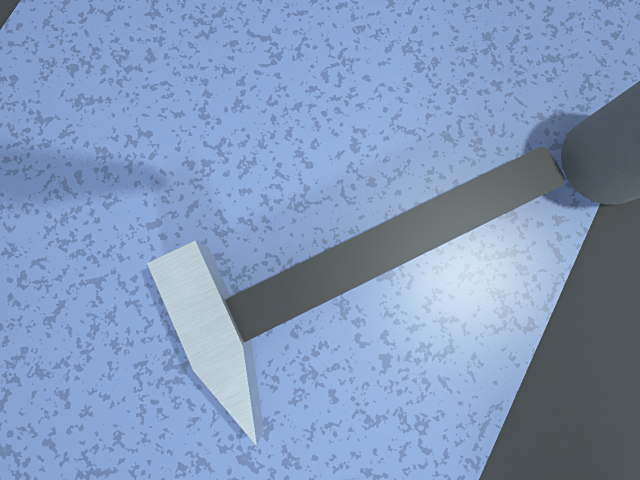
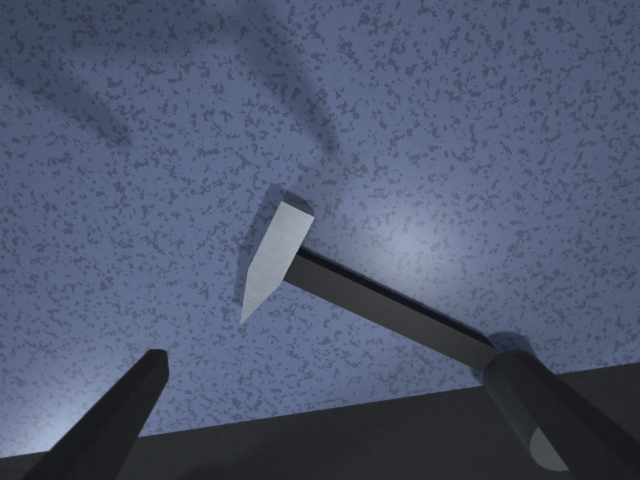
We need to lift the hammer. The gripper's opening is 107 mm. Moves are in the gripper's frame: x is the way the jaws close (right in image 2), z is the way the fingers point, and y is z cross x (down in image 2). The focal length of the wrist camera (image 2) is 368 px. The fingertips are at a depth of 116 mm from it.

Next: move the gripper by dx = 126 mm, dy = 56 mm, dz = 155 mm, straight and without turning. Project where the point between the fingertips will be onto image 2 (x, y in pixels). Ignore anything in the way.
(485, 308)

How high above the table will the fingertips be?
2 mm

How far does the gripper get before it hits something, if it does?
About 187 mm

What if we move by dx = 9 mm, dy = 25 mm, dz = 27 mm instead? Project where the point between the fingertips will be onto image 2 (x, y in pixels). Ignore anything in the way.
(355, 380)

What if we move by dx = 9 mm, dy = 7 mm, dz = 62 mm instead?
(349, 300)

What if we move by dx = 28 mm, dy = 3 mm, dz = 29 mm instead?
(404, 327)

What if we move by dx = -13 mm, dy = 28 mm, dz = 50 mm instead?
(301, 351)
